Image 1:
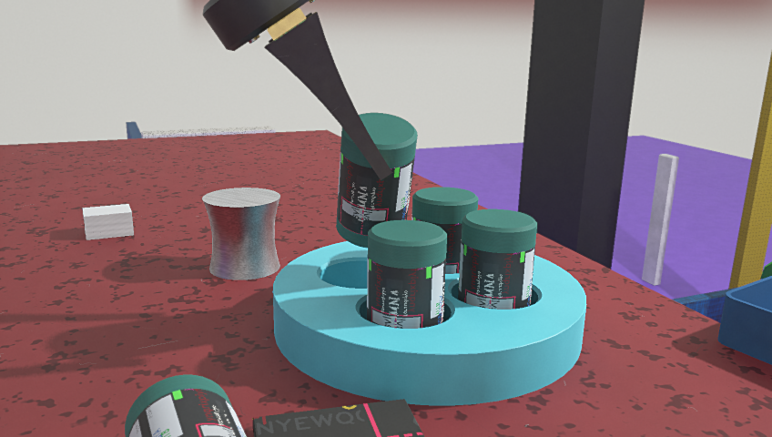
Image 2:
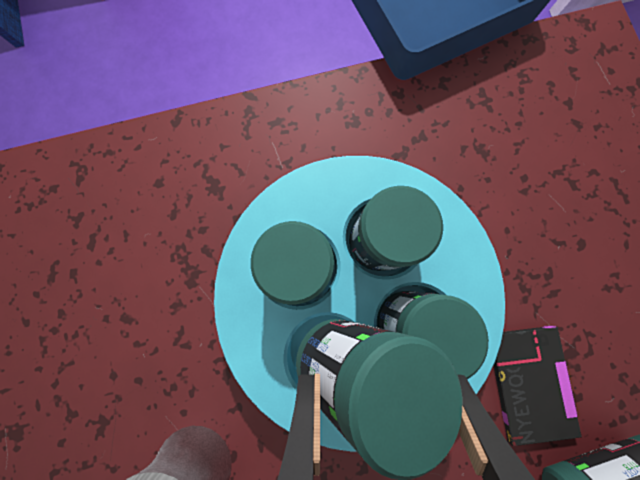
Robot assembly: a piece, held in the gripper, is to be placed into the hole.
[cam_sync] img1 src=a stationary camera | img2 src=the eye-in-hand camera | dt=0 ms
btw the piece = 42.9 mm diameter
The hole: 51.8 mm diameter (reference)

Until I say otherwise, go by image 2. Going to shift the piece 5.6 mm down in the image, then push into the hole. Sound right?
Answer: Not yet. Swing the piece's back end 18 degrees left, pivoting on its leading end. Then make that move, and slide it straight in.
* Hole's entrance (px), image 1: x=360, y=271
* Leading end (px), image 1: x=370, y=229
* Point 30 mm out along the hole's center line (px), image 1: x=361, y=226
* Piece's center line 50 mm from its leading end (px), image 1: x=377, y=159
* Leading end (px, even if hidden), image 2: x=334, y=360
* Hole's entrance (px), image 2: x=327, y=357
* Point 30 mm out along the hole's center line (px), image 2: x=329, y=371
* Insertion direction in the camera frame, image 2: [0.00, 0.14, 0.99]
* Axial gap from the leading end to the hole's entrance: 28.8 mm
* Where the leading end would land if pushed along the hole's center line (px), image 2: x=331, y=348
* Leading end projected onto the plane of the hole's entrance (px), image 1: x=370, y=273
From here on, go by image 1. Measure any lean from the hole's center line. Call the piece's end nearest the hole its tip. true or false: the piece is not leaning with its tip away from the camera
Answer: false
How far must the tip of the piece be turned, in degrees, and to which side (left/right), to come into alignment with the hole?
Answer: 4 degrees, right
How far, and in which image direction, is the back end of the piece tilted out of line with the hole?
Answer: 4° to the right
